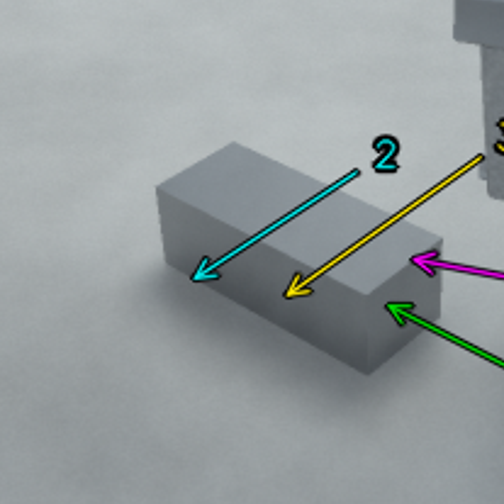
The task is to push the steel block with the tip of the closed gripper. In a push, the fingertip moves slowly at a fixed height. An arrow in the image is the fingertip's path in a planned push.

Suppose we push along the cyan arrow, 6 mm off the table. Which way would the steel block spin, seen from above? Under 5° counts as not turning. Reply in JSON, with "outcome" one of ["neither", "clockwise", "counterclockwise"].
{"outcome": "counterclockwise"}
